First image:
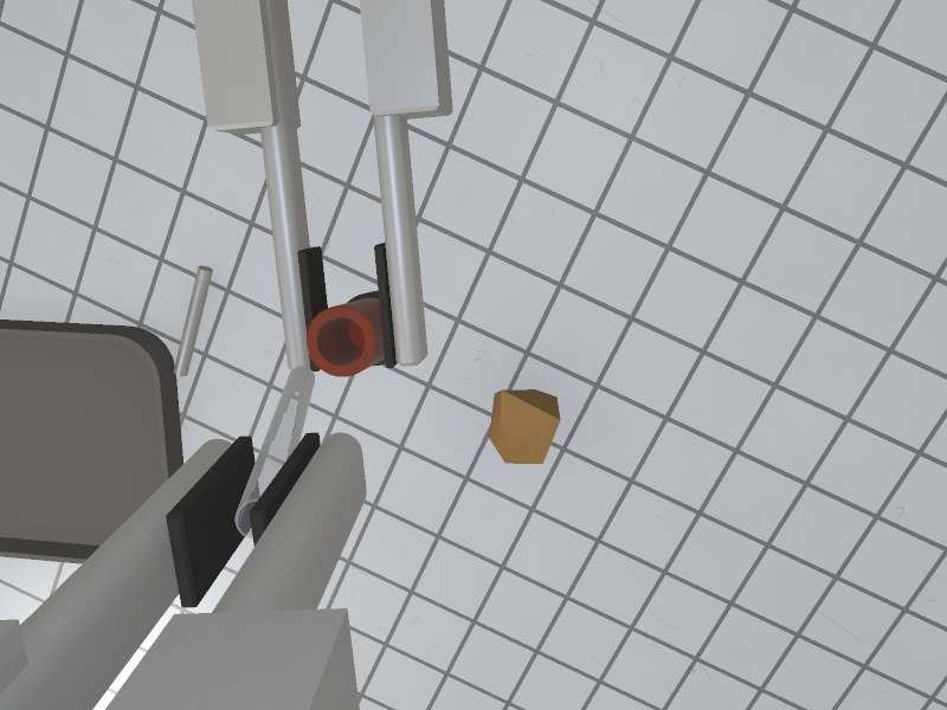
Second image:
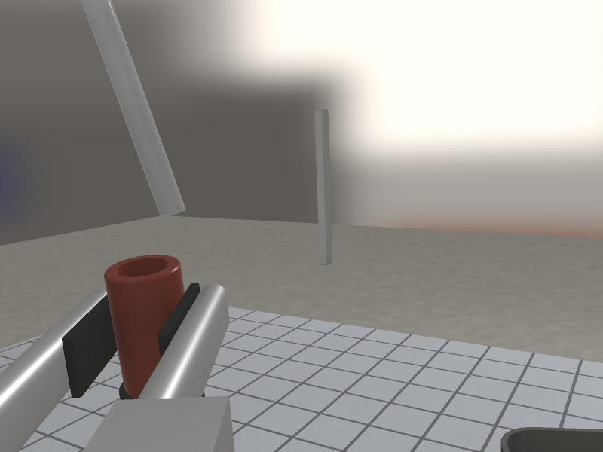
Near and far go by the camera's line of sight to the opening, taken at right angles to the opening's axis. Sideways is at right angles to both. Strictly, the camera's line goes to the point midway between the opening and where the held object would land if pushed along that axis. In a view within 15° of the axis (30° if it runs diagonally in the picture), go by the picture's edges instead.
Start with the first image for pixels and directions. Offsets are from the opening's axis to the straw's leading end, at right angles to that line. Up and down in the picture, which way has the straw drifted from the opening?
Down

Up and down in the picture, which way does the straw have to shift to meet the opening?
Up

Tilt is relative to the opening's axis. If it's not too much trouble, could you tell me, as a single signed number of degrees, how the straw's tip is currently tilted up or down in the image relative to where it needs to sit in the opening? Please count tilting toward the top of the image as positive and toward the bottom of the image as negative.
+10°

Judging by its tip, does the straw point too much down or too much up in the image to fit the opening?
up

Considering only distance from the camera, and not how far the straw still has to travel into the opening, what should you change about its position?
Move it closer to the camera

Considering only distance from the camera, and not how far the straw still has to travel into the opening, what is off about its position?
It is too far from the camera

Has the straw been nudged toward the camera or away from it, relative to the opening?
Away from it

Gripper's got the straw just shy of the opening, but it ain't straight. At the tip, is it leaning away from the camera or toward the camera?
Away
